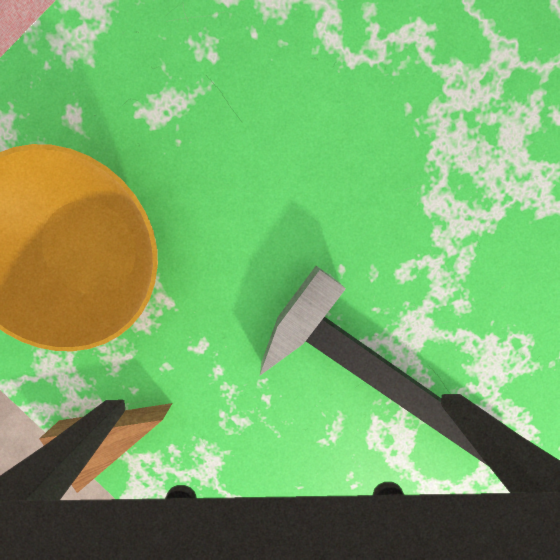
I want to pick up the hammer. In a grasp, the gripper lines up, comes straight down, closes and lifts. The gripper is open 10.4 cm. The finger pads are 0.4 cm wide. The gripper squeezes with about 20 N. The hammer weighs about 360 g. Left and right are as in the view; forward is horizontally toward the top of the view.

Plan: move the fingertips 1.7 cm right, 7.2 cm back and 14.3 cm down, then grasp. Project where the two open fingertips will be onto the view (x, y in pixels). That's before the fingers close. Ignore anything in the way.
(237, 384) and (364, 382)

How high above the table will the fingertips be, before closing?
0.7 cm

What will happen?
A finger hits the hammer on the way in.

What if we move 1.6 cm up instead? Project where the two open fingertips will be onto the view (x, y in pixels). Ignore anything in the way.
(97, 436) and (469, 430)

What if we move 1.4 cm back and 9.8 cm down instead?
(200, 335) and (361, 333)

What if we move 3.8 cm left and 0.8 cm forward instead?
(4, 382) and (325, 376)

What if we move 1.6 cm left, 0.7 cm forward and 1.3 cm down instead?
(97, 367) and (382, 362)

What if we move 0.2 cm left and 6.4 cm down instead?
(180, 334) and (376, 331)

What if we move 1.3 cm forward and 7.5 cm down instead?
(188, 306) and (375, 302)

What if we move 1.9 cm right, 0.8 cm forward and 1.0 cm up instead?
(170, 399) and (526, 393)

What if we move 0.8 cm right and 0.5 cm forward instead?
(147, 392) and (466, 386)
